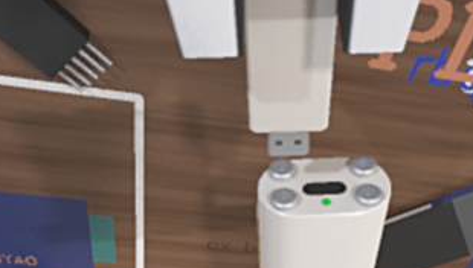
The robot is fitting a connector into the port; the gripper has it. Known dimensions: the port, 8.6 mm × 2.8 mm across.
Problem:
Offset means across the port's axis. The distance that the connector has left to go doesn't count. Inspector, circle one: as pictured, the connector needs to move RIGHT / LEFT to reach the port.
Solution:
Right
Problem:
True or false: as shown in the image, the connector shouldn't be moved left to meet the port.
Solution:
True
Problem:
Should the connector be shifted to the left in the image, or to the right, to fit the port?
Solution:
It should be shifted to the right.
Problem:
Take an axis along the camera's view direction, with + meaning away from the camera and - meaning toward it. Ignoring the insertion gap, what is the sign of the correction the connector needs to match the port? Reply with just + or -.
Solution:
+
